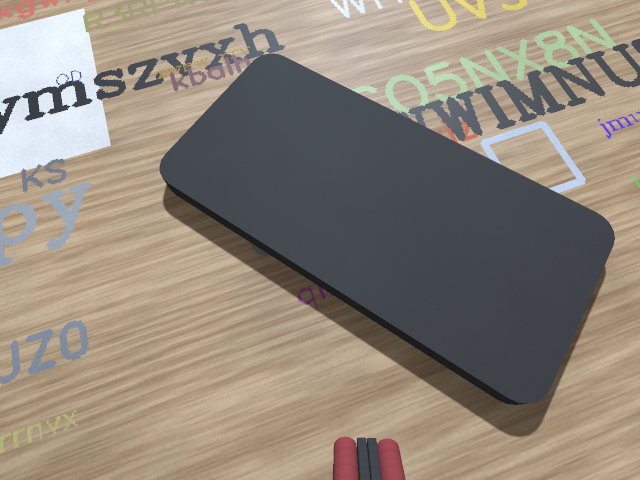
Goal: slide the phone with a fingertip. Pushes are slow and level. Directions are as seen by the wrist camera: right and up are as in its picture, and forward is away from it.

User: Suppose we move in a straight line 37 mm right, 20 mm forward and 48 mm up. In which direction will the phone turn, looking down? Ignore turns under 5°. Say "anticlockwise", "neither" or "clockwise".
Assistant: anticlockwise
